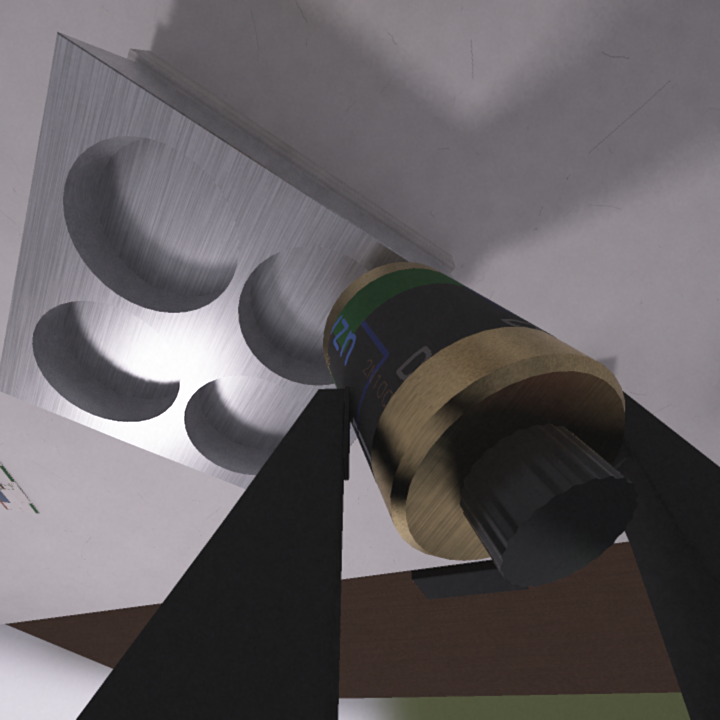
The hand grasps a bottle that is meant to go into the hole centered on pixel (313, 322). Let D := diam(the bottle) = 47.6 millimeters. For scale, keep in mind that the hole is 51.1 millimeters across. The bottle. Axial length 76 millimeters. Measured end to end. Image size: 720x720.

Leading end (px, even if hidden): (394, 334)
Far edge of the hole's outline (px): (315, 385)
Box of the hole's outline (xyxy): [238, 246, 388, 385]
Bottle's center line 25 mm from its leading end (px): (427, 372)
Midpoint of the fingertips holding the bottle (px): (464, 399)
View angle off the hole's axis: 25°
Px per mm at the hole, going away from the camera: 2.7
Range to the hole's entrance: 12.9 cm
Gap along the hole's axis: 0.008 m
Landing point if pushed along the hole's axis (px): (392, 324)
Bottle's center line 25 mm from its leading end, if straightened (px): (402, 375)
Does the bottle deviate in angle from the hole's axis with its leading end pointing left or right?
Left
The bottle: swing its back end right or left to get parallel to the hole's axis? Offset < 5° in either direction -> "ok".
Left
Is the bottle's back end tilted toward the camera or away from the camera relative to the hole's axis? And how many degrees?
2° toward
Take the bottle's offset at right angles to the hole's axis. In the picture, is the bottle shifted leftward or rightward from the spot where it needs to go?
It's shifted rightward.
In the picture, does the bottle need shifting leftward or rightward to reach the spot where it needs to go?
It needs shifting leftward.
